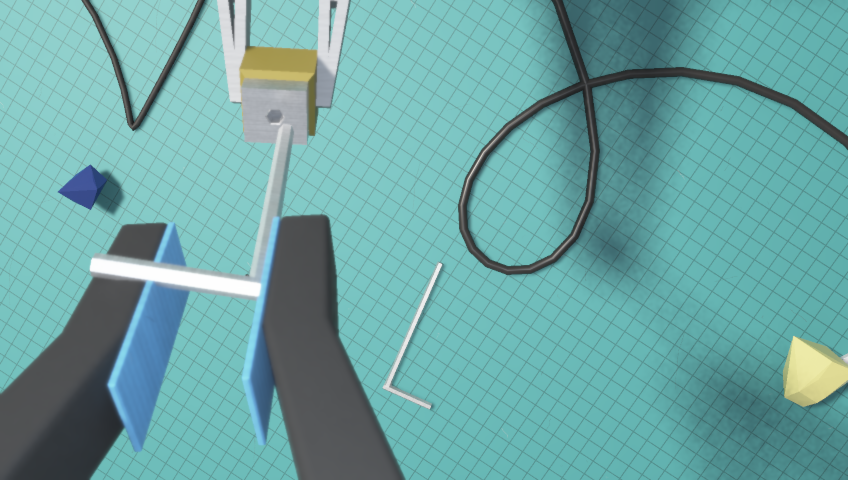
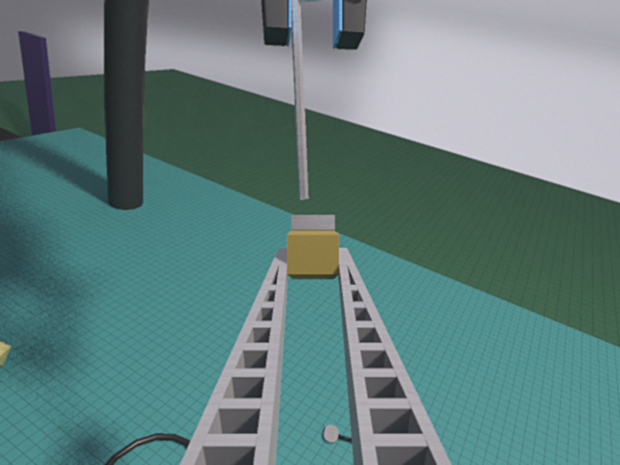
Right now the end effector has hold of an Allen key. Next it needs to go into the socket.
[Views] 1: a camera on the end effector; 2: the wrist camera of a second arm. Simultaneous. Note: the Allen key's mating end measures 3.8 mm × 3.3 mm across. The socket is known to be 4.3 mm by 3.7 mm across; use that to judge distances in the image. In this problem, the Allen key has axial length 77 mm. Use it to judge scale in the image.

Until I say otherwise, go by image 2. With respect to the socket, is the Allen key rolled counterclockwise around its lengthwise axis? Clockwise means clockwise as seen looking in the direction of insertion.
no
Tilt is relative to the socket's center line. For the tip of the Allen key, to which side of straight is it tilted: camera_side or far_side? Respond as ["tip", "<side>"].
["tip", "far_side"]
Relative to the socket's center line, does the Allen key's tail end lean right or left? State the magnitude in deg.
left, 2°
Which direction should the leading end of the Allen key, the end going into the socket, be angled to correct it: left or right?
left
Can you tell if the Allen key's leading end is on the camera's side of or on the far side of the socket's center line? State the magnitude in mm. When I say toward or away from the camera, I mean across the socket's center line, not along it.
0 mm
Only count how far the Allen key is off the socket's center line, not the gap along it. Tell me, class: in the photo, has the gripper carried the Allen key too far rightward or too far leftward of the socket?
It has carried it too far leftward.
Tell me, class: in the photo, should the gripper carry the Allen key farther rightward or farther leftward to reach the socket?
It should carry it farther rightward.
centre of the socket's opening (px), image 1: (274, 117)
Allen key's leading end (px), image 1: (286, 130)
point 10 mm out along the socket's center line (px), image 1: (270, 136)
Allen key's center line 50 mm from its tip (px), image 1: (270, 220)
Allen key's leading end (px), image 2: (303, 199)
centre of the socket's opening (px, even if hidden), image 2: (312, 216)
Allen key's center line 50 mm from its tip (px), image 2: (298, 67)
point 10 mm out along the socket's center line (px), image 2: (312, 191)
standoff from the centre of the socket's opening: 7 mm
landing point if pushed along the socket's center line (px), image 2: (303, 216)
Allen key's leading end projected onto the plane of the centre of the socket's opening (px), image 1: (289, 116)
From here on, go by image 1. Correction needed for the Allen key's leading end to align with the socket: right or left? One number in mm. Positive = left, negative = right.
3
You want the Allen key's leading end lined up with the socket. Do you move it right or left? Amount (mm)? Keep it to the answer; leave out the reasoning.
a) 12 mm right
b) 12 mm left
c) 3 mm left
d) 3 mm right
c
